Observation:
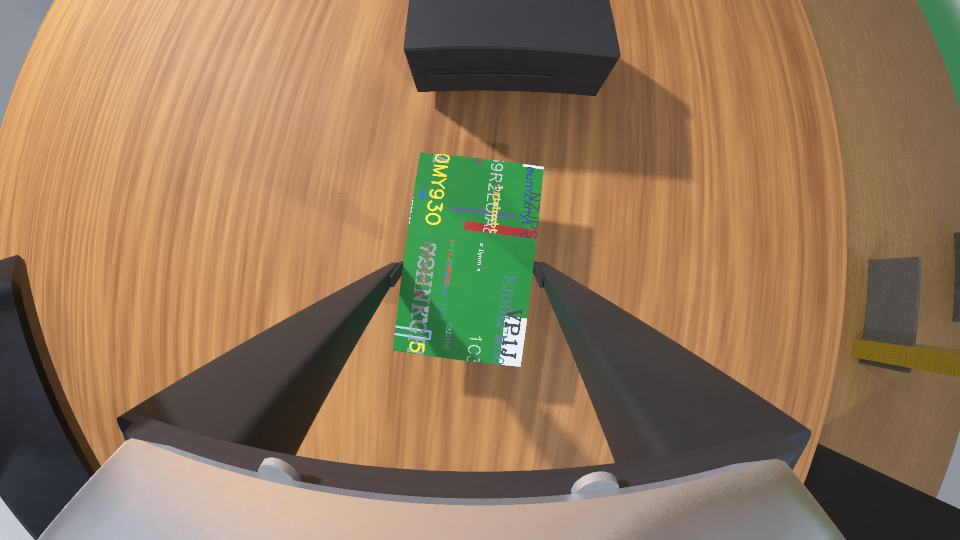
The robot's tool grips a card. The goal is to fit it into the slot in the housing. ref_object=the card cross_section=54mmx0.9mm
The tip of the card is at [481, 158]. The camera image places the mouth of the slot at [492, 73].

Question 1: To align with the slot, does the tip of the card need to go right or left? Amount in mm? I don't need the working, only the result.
5.0 mm right
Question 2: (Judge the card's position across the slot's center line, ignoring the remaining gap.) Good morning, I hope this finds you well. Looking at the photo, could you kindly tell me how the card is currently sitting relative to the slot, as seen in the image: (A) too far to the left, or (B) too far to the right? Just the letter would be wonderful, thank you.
A
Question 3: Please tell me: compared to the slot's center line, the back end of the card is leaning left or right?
left
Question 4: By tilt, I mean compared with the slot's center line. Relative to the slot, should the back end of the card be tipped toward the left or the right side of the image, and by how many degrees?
Toward the right side, 7 degrees
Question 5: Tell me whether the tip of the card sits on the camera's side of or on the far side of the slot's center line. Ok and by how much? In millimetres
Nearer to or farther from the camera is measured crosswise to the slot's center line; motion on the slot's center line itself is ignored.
2.6 mm to the far side
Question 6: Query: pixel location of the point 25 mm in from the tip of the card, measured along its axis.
[474, 214]
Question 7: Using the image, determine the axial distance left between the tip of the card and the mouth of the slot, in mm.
41.7
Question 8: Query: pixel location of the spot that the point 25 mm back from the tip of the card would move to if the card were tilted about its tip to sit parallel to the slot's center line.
[481, 215]
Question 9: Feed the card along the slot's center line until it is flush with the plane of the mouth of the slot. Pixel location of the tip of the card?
[481, 76]
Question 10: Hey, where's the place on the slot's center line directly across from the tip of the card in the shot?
[493, 156]
